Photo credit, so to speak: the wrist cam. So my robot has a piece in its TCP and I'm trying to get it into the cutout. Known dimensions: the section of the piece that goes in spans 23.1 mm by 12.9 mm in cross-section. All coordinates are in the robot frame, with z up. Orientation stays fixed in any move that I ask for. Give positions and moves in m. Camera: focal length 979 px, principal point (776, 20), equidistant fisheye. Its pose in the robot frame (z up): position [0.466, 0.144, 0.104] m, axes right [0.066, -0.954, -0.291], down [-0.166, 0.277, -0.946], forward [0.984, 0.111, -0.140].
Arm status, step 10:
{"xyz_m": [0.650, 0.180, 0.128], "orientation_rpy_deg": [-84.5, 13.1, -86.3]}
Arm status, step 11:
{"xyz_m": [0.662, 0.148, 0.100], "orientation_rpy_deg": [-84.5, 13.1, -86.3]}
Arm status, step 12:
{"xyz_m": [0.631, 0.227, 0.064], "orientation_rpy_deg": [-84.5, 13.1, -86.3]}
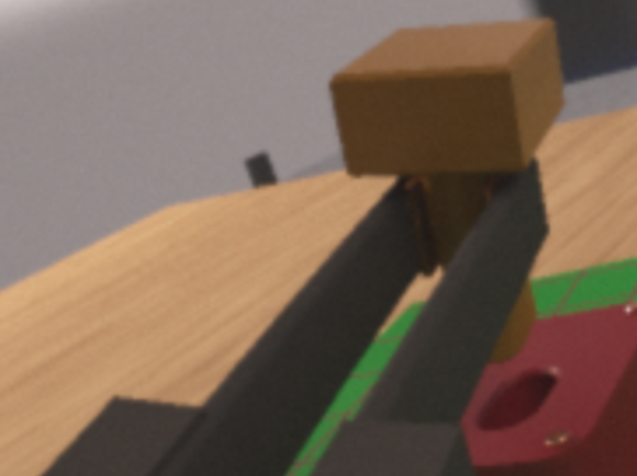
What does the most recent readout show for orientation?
[-84.5, 13.1, -86.3]

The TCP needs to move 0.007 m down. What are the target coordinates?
[0.631, 0.227, 0.057]
